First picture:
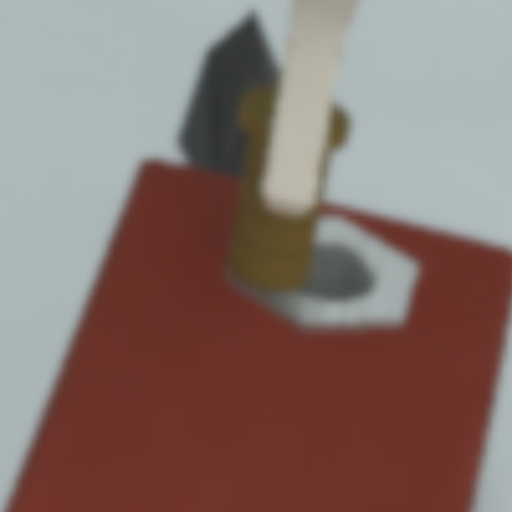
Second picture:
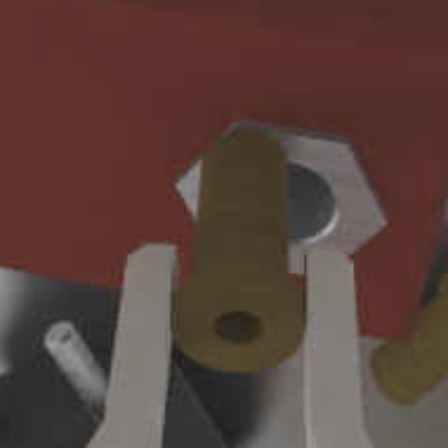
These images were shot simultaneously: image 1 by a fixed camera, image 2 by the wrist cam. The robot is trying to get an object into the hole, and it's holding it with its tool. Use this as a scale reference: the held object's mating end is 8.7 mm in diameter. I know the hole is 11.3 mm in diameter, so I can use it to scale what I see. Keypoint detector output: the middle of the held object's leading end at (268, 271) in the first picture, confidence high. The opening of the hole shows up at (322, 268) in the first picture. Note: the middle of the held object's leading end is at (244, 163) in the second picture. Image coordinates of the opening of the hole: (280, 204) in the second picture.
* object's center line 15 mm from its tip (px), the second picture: (239, 285)
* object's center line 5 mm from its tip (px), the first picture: (275, 230)

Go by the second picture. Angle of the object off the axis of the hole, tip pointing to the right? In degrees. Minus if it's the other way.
-7

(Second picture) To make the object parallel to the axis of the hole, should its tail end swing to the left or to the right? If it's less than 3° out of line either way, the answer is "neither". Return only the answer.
left

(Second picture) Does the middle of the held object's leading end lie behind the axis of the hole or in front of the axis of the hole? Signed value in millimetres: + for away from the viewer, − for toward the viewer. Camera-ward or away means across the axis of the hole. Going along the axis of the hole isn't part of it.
-5

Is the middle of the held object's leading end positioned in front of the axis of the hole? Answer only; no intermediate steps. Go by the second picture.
yes
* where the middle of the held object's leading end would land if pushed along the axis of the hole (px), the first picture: (267, 276)

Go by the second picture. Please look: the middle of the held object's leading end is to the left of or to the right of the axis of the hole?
left

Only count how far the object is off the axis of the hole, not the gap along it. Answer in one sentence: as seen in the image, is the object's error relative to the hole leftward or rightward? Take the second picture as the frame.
Its error is leftward.
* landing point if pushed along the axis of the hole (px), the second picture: (245, 159)
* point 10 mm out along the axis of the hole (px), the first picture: (335, 192)
